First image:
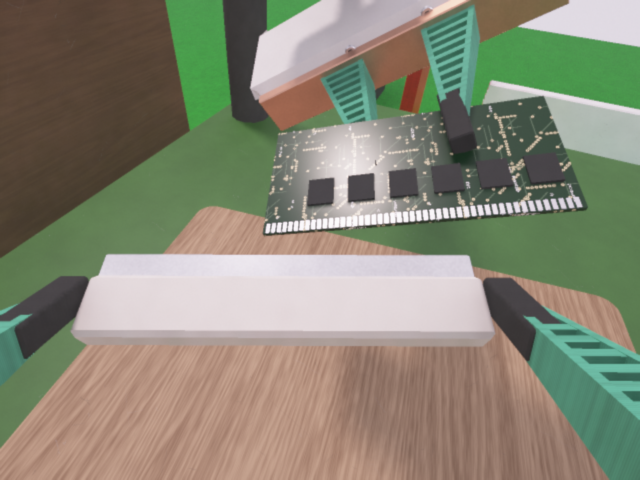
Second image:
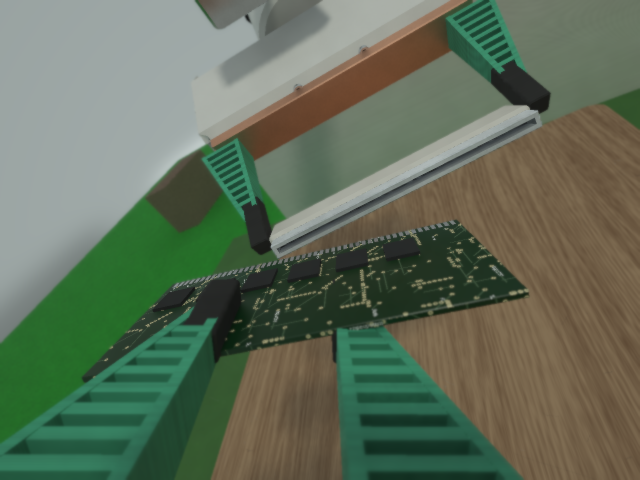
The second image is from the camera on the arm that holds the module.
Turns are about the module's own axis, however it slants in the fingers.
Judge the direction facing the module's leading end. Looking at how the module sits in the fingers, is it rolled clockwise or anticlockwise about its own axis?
clockwise

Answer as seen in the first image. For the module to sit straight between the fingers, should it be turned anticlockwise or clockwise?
anticlockwise

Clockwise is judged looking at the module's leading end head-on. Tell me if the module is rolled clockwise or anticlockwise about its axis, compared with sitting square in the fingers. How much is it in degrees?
clockwise, 15°
